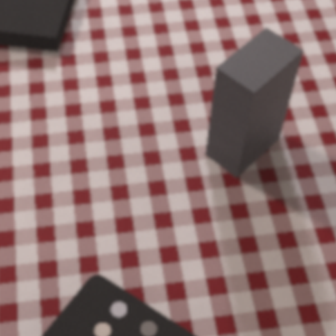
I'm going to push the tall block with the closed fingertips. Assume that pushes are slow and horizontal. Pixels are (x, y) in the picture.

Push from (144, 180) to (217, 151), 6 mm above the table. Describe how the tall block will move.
It slides along with almost no turn.
